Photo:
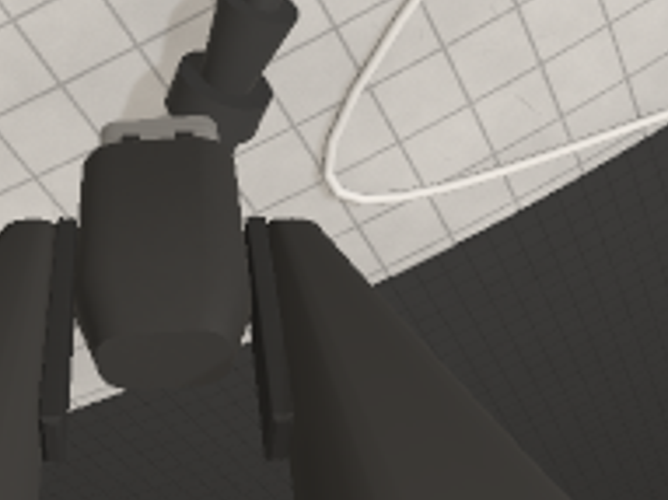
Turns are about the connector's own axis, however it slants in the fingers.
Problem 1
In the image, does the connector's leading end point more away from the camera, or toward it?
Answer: away

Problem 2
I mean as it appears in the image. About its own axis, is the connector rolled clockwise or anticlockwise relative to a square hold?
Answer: anticlockwise
